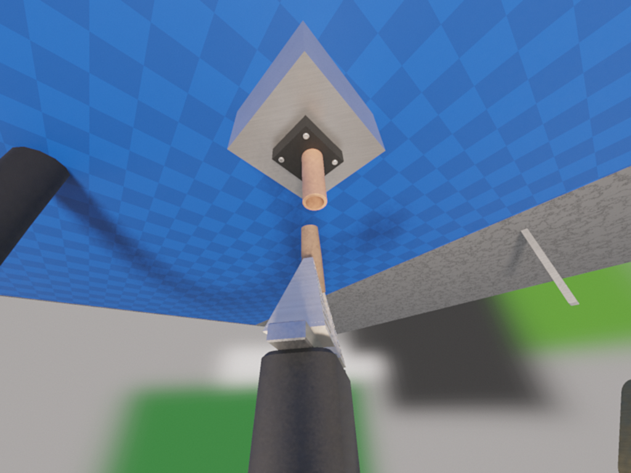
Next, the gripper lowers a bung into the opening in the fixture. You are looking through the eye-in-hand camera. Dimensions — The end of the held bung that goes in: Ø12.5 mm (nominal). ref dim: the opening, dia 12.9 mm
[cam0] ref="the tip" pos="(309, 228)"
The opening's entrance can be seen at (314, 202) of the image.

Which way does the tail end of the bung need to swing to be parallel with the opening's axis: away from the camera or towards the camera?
towards
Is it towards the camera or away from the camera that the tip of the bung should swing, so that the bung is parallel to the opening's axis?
away
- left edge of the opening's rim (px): (305, 203)
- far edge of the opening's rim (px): (315, 208)
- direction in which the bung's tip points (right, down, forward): [-0.07, -0.92, 0.38]
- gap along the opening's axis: 21.5 mm
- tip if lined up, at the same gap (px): (316, 227)
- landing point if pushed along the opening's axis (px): (308, 203)
